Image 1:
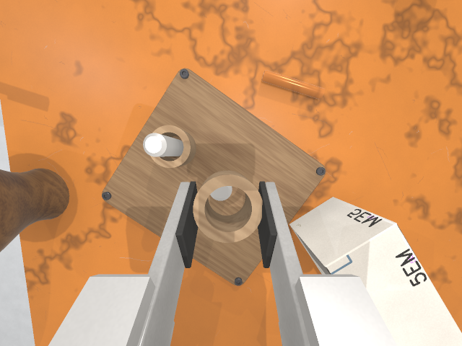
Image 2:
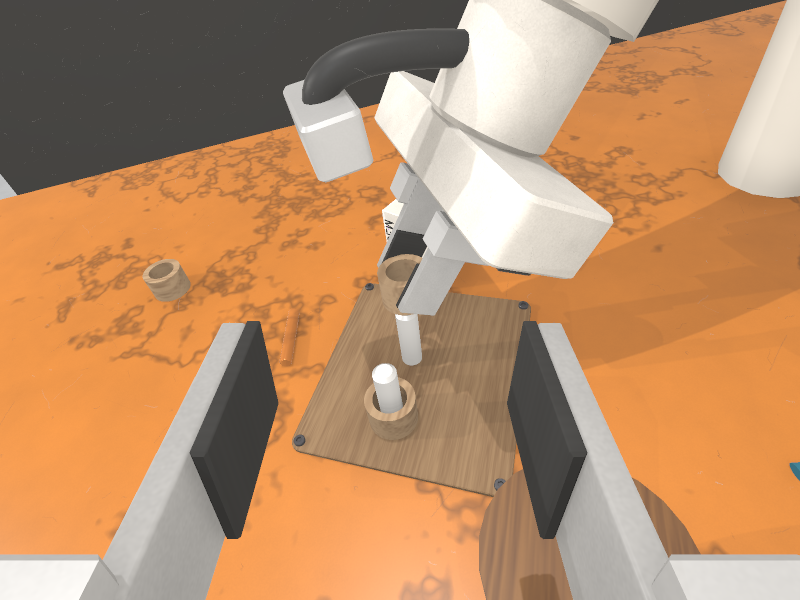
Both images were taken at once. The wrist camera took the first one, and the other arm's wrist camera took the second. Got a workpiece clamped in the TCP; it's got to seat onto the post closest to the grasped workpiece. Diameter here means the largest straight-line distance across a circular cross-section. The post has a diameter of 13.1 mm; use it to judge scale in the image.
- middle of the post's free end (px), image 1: (220,190)
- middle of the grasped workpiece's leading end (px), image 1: (226,197)
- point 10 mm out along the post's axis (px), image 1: (219,194)
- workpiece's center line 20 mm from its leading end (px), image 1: (228,208)
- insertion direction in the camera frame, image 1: [0.00, -0.10, 1.00]
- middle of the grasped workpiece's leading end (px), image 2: (407,298)
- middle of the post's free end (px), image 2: (405,310)
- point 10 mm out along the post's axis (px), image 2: (404,298)
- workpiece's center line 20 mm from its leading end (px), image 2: (403,271)
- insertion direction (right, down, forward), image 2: [0.10, 0.70, 0.71]
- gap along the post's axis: 5 mm
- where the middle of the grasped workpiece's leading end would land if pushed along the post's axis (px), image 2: (408,304)
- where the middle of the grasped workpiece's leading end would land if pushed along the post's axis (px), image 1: (227,195)
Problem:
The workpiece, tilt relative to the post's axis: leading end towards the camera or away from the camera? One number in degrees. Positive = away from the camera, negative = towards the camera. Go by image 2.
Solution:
-3
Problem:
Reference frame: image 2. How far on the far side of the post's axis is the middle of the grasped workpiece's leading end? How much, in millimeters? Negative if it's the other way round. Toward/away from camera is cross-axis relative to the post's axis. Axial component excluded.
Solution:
4
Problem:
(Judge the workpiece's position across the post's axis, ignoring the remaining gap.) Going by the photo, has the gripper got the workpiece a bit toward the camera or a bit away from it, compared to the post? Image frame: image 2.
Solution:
A bit away from the camera, 4 mm.
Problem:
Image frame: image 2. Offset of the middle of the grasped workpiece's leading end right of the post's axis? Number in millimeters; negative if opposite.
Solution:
2
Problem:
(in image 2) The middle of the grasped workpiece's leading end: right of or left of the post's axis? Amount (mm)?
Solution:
right, 2 mm
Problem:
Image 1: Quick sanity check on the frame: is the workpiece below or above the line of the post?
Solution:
Below
